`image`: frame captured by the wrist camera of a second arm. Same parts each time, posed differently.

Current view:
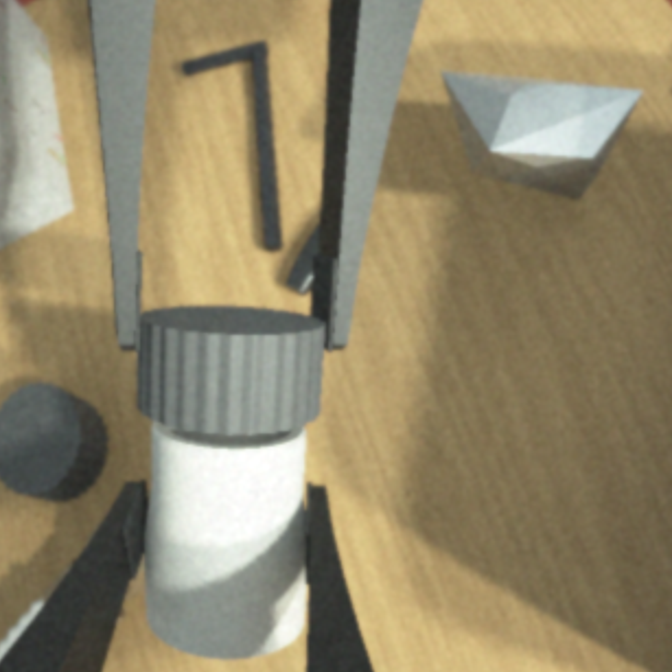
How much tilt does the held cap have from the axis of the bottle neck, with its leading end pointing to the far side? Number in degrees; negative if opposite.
0
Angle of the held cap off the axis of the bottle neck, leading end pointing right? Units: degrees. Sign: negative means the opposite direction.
0
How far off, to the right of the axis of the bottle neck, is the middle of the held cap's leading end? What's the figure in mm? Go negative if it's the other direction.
0
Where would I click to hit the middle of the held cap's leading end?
(228, 406)

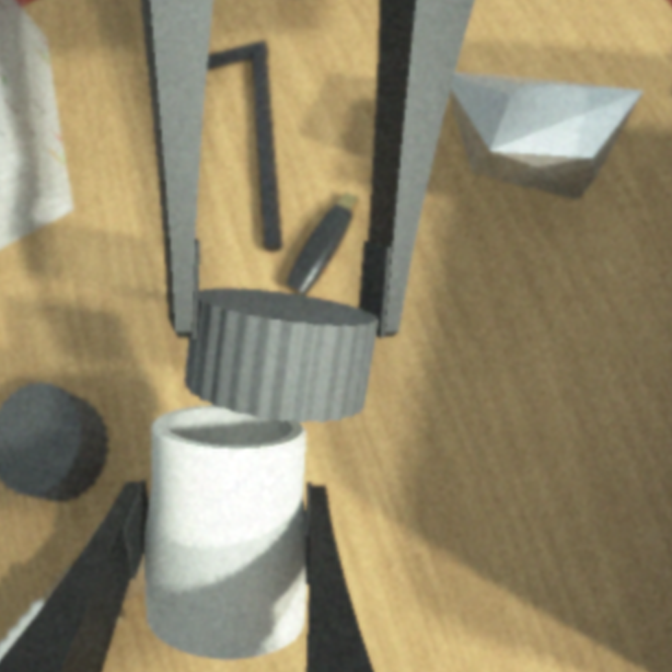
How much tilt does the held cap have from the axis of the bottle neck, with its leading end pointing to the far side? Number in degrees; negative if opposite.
1
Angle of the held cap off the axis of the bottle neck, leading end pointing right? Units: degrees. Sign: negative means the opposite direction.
-5
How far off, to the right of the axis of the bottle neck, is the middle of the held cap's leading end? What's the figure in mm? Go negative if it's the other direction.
8
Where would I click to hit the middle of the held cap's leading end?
(274, 391)

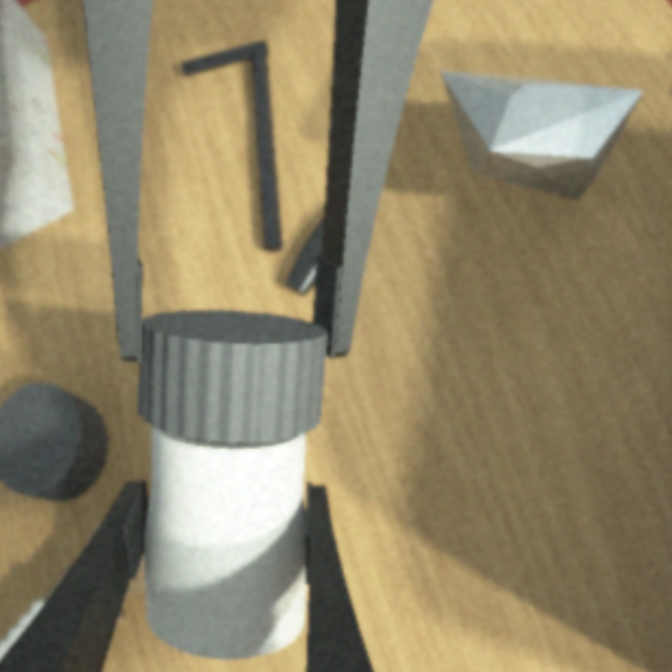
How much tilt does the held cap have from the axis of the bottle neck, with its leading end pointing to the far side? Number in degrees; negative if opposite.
1
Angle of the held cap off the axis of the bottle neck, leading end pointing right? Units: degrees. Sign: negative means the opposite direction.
-1
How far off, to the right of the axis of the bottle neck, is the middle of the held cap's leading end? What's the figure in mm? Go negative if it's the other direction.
0
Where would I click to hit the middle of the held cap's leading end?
(229, 412)

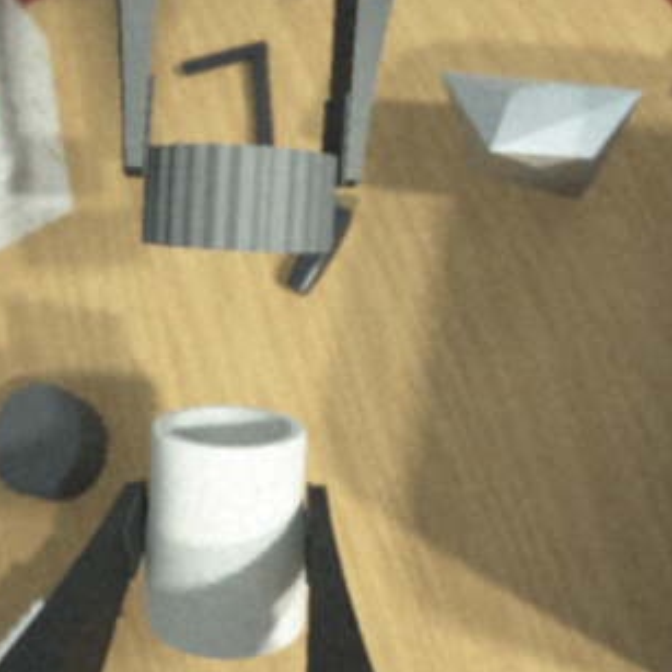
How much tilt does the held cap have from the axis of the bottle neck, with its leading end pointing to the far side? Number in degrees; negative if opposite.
0
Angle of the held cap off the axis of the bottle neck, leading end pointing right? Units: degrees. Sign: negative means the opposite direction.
0
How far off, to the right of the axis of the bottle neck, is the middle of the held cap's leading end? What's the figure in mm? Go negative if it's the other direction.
0
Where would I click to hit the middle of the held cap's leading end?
(236, 245)

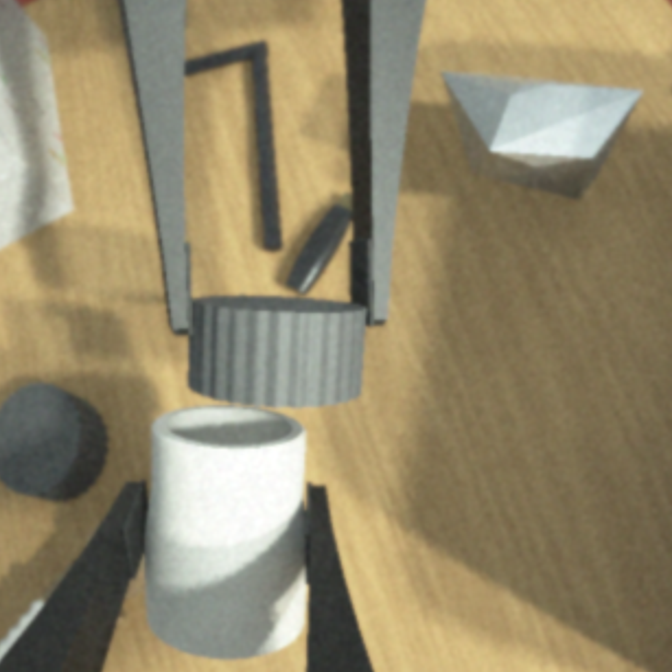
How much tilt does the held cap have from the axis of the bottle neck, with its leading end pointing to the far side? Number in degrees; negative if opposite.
-2
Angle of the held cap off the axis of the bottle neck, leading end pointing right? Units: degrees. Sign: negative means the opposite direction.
0
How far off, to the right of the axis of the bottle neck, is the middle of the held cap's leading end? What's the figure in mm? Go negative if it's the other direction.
8
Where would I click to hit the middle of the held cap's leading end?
(274, 387)

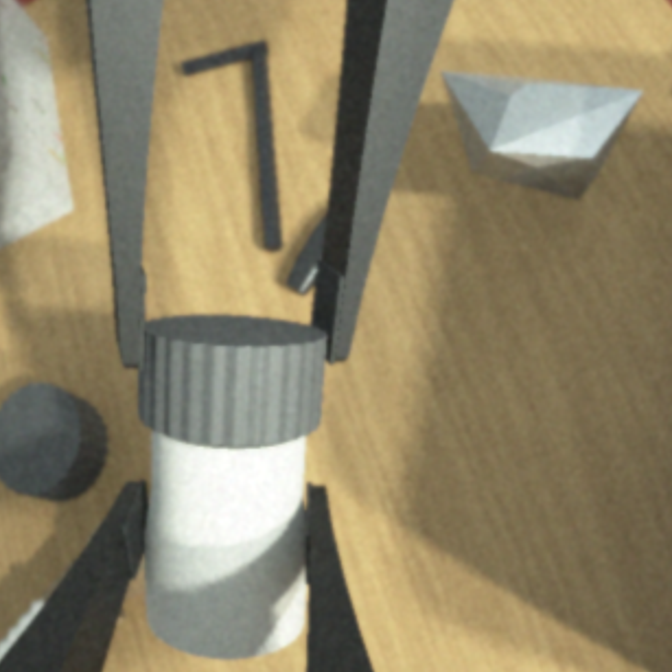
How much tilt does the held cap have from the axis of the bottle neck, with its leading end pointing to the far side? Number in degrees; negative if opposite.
0
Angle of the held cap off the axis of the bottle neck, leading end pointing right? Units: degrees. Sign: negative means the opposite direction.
0
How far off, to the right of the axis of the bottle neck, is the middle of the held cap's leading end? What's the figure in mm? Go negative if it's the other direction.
0
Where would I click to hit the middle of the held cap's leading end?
(229, 416)
